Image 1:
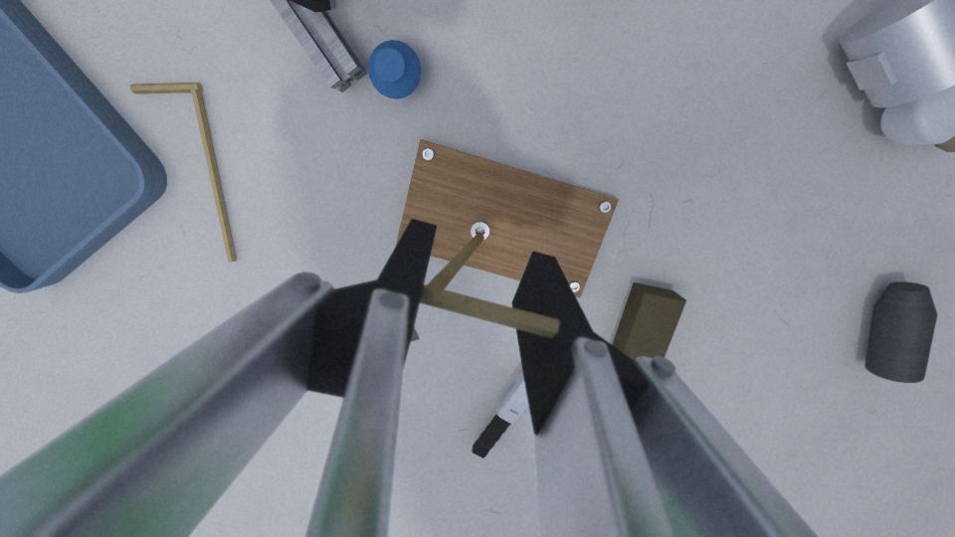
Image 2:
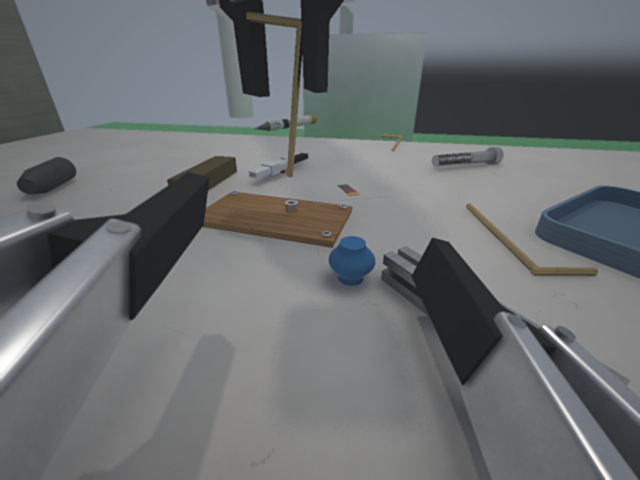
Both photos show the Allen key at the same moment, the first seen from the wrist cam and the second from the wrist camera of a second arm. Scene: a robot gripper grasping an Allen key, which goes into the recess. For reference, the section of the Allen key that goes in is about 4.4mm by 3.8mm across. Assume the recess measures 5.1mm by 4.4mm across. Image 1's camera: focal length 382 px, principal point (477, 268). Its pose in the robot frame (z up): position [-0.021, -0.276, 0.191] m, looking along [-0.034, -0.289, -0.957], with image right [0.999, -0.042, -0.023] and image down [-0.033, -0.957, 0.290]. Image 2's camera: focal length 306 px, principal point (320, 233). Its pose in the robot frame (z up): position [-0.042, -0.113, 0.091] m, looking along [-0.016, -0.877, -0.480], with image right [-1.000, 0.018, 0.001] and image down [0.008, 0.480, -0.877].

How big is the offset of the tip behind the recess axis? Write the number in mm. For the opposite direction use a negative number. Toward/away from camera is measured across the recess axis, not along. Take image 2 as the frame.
-1
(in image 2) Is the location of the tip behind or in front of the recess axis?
in front
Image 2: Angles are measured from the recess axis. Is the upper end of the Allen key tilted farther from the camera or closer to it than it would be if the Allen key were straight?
closer
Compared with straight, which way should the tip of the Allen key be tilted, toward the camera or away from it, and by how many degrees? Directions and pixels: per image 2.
Toward the camera, 4°
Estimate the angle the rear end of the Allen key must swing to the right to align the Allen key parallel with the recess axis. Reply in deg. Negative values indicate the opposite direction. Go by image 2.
-6
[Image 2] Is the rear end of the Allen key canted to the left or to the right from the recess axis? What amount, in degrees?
6 deg right
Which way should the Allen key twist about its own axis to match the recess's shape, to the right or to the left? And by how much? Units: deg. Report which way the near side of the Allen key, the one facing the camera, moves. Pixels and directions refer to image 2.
4 deg left
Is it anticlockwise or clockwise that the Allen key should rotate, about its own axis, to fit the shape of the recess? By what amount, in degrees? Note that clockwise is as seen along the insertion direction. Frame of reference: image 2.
4 deg clockwise
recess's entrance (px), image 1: (480, 231)
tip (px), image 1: (479, 236)
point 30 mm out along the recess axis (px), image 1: (478, 245)
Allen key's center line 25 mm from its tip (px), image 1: (470, 247)
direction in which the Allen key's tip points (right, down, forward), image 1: [0.14, -0.24, 0.96]
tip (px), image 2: (289, 176)
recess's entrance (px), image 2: (291, 202)
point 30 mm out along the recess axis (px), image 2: (289, 160)
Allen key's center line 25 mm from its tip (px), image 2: (292, 138)
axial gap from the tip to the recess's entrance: 19 mm
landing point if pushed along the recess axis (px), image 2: (290, 203)
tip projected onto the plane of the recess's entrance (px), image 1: (480, 228)
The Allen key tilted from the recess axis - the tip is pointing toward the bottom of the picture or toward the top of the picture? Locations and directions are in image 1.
down
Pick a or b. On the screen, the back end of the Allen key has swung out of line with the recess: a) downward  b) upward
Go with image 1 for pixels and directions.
b
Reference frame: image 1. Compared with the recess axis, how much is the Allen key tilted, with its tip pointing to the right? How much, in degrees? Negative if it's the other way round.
7
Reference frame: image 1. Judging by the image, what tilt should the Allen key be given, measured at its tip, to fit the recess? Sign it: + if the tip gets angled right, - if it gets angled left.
-7°
